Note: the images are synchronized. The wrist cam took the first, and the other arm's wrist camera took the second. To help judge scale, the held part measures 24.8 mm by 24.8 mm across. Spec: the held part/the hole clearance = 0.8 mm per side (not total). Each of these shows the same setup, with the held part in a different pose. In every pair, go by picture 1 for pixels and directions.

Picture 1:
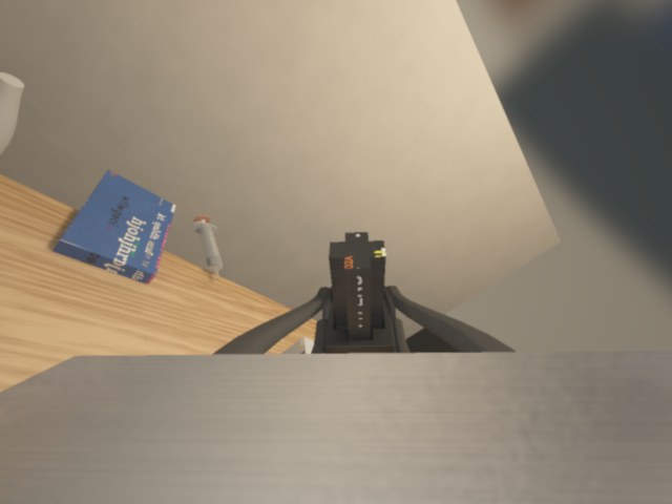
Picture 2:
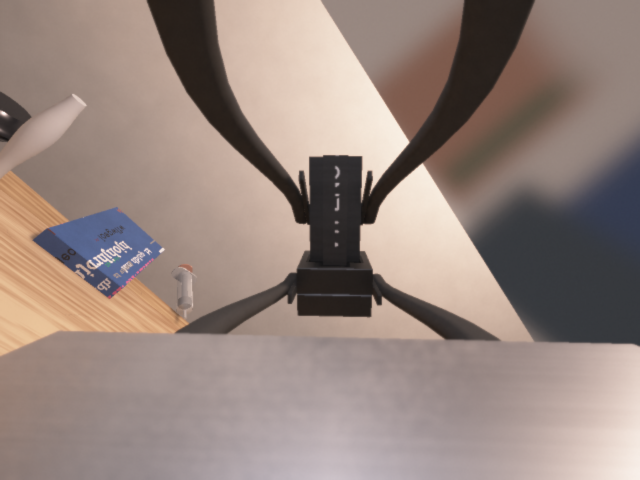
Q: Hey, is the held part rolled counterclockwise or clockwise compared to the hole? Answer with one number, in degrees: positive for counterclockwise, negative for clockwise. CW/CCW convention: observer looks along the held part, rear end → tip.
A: 0
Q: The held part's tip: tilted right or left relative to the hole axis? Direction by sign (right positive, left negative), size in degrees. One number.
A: 0
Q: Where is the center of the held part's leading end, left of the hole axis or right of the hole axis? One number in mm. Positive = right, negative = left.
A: 0
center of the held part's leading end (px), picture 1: [358, 318]

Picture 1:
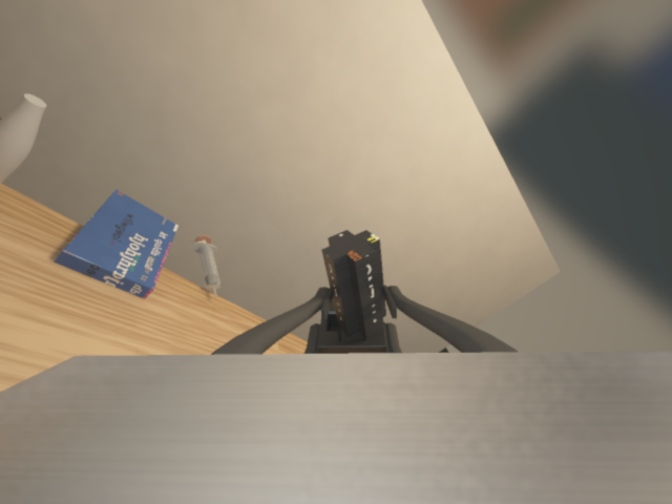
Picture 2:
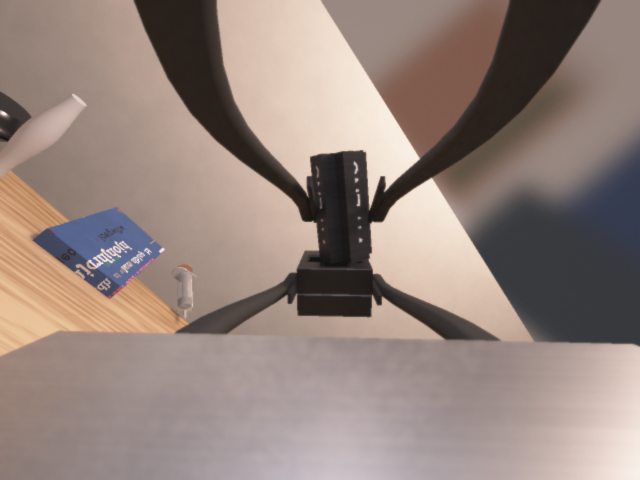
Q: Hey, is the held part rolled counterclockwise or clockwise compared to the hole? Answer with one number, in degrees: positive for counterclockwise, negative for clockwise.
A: 32
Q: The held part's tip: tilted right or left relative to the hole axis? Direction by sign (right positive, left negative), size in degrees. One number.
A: 5
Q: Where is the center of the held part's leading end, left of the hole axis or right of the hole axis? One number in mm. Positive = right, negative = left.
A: 6
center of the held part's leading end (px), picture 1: [362, 320]

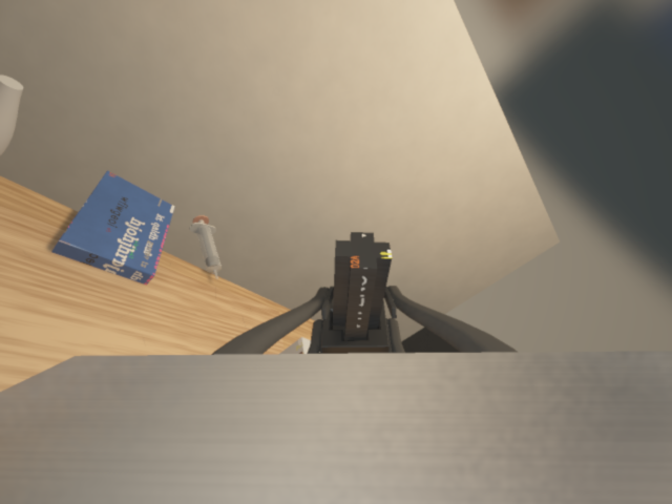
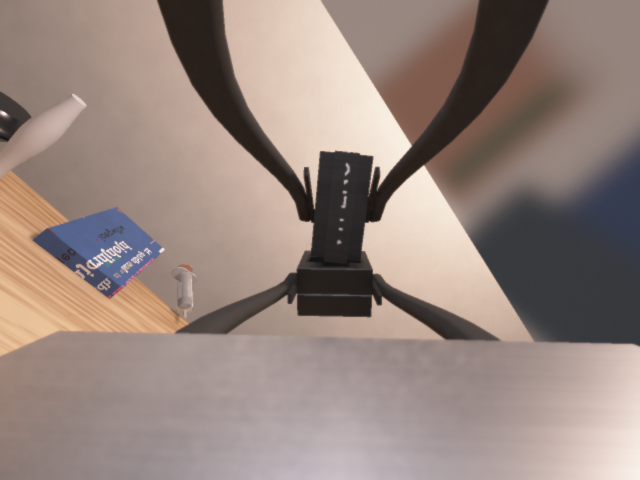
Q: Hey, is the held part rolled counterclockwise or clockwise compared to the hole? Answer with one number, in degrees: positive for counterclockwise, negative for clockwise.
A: 0
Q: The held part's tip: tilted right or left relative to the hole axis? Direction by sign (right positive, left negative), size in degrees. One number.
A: -5
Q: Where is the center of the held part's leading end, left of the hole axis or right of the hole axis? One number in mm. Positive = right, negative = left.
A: 0
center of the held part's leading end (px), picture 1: [355, 318]
